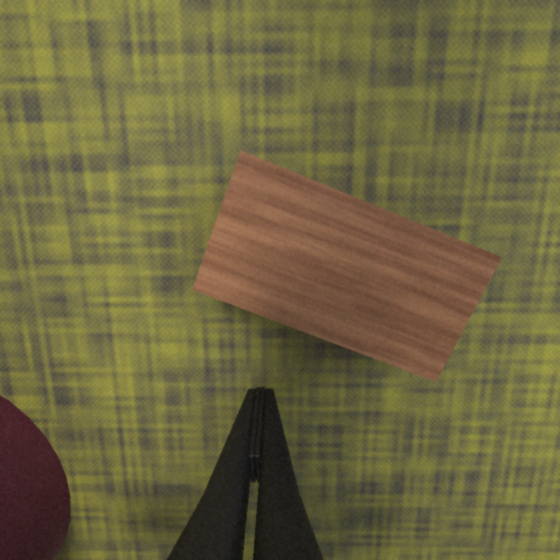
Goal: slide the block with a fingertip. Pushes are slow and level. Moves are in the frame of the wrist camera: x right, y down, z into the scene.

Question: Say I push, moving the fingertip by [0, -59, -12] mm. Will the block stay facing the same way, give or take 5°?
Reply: No.
